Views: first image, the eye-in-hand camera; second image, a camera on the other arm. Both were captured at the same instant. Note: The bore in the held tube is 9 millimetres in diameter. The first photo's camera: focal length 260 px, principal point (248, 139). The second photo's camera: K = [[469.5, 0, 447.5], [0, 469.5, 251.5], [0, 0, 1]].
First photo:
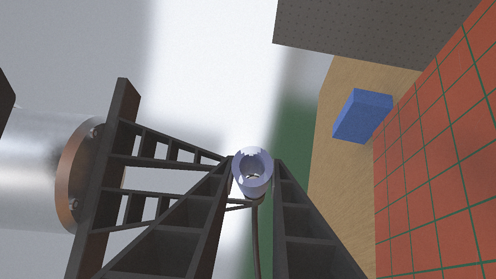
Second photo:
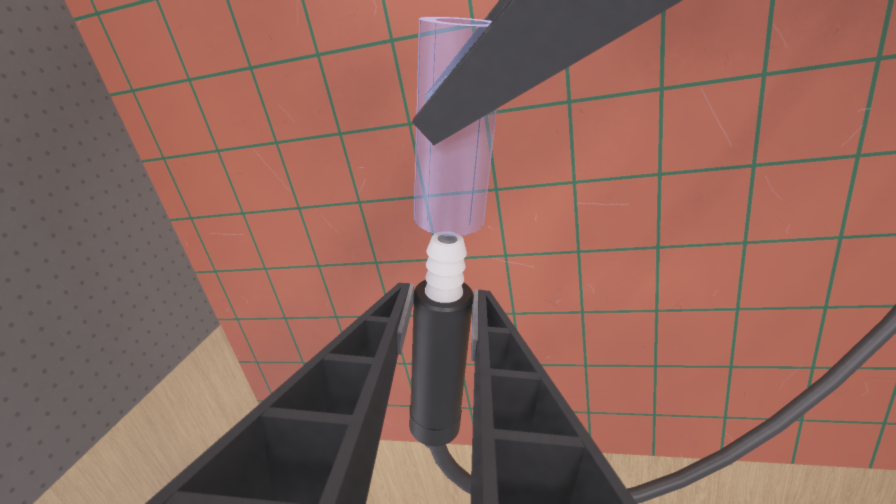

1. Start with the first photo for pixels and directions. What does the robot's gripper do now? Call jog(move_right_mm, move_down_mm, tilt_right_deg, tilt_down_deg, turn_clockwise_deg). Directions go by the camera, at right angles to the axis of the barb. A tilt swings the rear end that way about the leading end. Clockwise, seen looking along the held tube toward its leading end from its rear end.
jog(0.0, 0.0, 0, 0, 0)
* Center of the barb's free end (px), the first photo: (253, 183)
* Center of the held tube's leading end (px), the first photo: (253, 182)
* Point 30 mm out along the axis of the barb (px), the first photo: (252, 172)
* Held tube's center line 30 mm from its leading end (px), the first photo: (252, 169)
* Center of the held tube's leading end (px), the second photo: (448, 220)
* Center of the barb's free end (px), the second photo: (447, 238)
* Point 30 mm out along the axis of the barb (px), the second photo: (457, 91)
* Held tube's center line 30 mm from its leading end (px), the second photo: (459, 65)
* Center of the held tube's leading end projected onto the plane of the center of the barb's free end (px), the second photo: (447, 238)
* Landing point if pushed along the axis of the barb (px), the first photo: (253, 183)
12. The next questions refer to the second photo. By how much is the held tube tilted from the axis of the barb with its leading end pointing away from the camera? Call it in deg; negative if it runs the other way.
0
